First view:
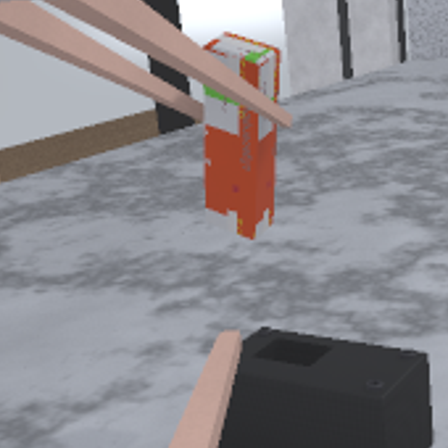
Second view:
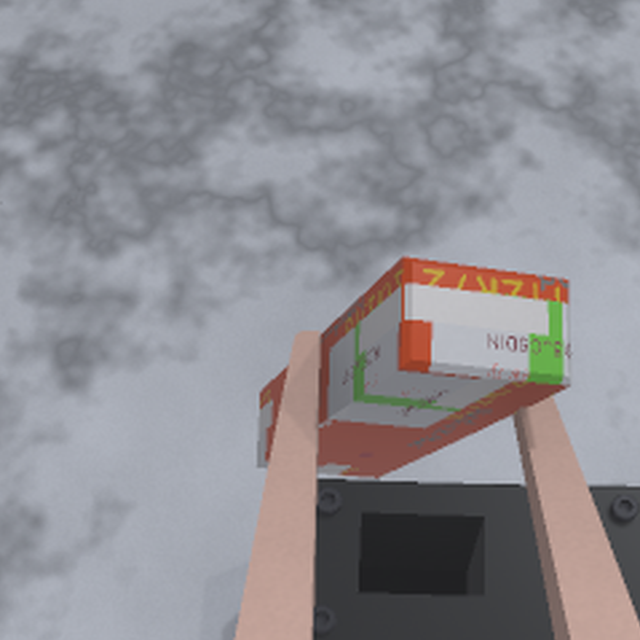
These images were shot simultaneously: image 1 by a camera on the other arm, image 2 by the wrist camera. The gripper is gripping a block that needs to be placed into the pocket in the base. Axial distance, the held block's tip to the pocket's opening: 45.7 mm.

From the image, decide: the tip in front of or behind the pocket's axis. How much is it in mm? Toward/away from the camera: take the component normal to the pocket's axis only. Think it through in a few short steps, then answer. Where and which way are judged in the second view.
The second view: tip at x=317, y=436, pocket at x=422, y=554
The first view: tip at x=239, y=224, pocket at x=292, y=351
Let g be the gap along the axis, d the offset away from the second view's camera, and s the offset to the right in the second view
s ≈ -20.2 mm
In the second view it looks 15.8 mm out along the axis: 0.33 g + 0.94 d + 0.12 s = 15.8
In the first view it looks 47.8 mm out along the axis: 0.91 g + 0.33 d - 0.25 s = 47.8
Solving: g = 45.8 mm, d = 3.3 mm
Answer: behind, 3.3 mm
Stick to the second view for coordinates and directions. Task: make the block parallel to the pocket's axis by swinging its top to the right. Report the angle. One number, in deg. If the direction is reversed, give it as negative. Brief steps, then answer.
Tip at x=317, y=436
50 mm back along its center line: x=426, y=364
If it were straight, that would be at x=310, y=273
The difference has a component of 121.7 px to the right
At about 7.89 px/mm, that's 121.7 / 7.89 = 15.4 mm
Its top leans asin(15.4 / 50) = 18° that way, so its tip points to the left
Answer: -18
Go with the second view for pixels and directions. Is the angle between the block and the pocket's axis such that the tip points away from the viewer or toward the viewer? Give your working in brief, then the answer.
Tip at x=317, y=436
50 mm back along its center line: x=426, y=364
If it were straight, that would be at x=310, y=273
The difference has a component of 69.4 px toward the viewer
At about 6.84 px/mm, that's 69.4 / 6.84 = 10.1 mm
Its top leans asin(10.1 / 50) = 12° that way, so its tip points away from the viewer
Answer: away
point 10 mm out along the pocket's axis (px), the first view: x=289, y=326
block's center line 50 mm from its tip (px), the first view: x=241, y=102
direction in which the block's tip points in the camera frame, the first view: [-0.11, 0.79, 0.60]
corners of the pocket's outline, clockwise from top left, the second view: x=361, y=512, x=484, y=516, x=484, y=596, x=358, y=592
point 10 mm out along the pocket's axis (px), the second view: x=425, y=537
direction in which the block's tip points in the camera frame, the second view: [-0.29, 0.36, 0.89]
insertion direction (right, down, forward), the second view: [0.00, 0.58, 0.81]
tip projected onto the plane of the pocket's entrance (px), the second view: x=322, y=530
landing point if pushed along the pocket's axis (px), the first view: x=253, y=339
